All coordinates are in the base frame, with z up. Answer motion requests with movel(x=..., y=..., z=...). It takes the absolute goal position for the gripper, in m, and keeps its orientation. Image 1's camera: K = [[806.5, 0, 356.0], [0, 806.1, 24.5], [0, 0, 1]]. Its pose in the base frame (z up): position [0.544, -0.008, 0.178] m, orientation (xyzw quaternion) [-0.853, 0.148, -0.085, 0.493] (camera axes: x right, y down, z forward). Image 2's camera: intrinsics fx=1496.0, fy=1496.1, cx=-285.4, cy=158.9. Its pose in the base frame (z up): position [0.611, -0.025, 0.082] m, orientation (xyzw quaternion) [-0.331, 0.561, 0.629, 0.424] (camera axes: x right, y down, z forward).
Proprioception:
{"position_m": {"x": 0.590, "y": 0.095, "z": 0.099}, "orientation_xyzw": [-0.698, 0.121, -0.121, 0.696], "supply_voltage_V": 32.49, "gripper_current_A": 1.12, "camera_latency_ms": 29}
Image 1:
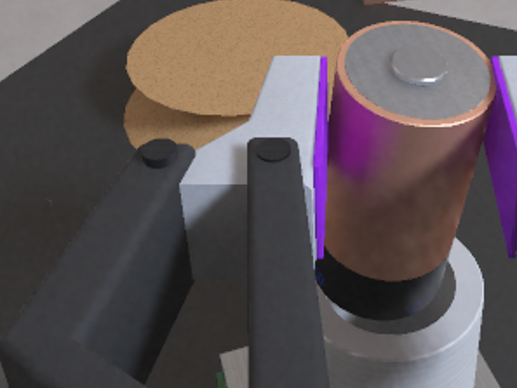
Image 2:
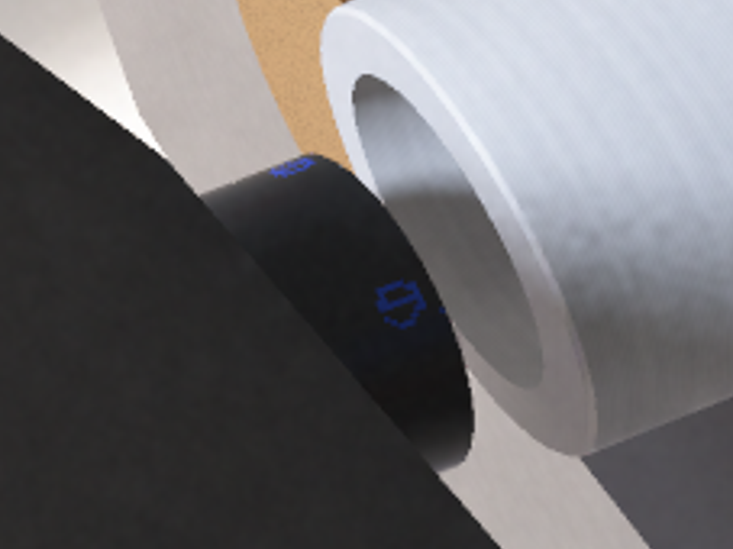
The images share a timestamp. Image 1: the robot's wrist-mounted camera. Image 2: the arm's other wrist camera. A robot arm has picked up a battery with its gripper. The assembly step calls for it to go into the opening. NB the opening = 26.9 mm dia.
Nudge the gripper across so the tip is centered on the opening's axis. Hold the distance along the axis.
movel(x=0.593, y=0.096, z=0.099)

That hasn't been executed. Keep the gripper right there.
movel(x=0.590, y=0.095, z=0.099)
